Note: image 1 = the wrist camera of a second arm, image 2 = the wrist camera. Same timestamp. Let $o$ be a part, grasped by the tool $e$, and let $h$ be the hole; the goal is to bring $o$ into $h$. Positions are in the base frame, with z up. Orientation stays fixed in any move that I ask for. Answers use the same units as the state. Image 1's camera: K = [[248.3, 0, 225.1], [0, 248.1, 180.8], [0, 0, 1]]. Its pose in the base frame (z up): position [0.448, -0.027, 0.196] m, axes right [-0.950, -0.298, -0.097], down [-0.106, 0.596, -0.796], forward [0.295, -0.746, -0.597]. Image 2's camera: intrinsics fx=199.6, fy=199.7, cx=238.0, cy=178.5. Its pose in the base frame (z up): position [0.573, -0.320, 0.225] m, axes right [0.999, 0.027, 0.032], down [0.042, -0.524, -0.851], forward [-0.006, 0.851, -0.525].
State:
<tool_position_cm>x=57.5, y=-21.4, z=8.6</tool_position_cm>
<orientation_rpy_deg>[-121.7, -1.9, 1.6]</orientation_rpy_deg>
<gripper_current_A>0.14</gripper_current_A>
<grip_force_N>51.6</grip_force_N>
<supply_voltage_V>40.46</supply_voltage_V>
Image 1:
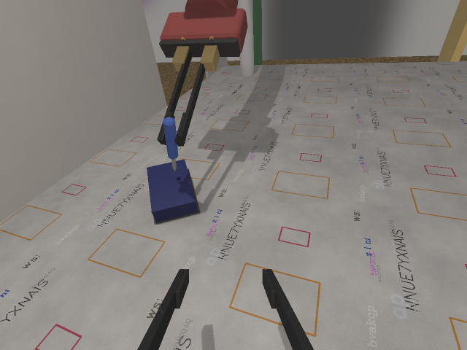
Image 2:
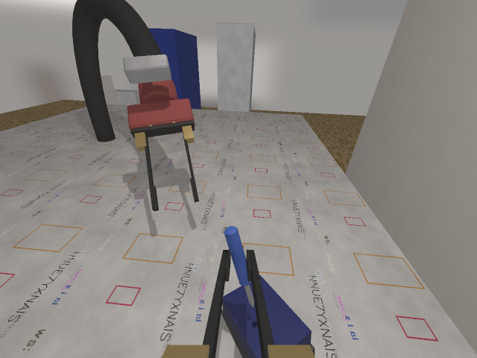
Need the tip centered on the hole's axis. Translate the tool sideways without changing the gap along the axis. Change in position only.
x=0.0, y=-0.3, z=0.1
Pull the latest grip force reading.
51.6 N
